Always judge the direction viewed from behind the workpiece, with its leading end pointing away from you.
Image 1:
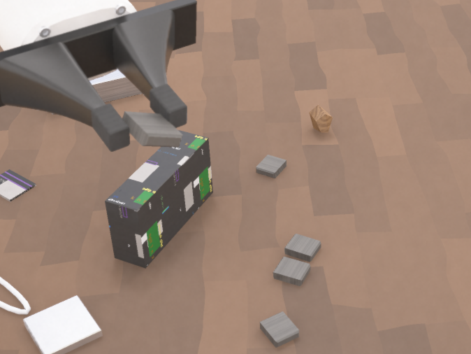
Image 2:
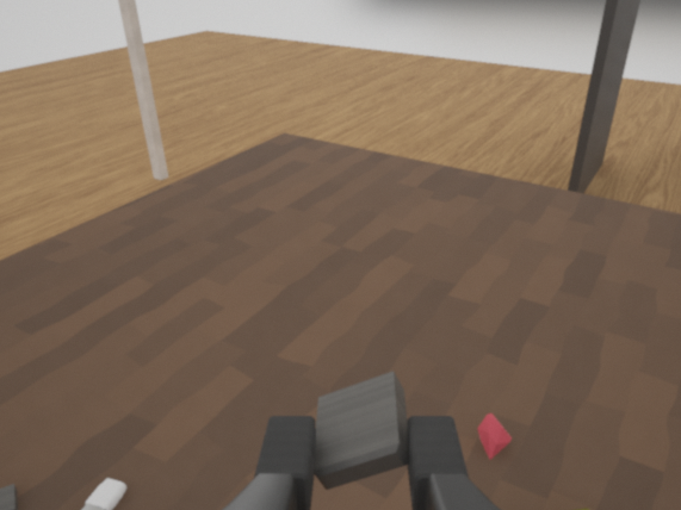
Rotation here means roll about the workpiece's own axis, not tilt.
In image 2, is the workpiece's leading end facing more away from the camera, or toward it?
Away
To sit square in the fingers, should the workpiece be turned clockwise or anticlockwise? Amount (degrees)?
Clockwise, 24.7 deg
